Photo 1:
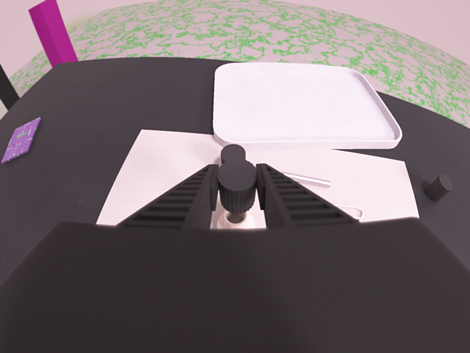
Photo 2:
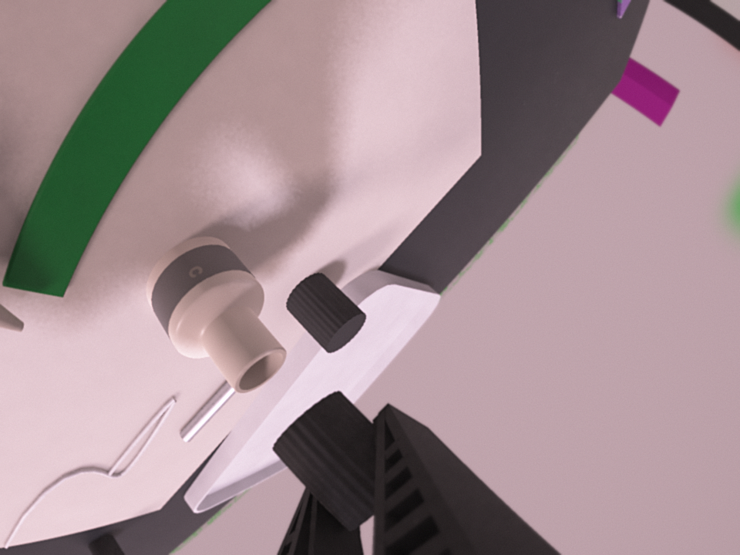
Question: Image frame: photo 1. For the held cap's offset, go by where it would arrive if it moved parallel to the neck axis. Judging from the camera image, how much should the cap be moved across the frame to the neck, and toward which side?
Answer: 1.6 mm toward the left
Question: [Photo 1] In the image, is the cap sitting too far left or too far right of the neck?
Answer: Right
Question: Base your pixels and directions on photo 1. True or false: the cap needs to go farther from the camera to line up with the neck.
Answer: False
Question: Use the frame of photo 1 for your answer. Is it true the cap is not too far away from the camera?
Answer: No
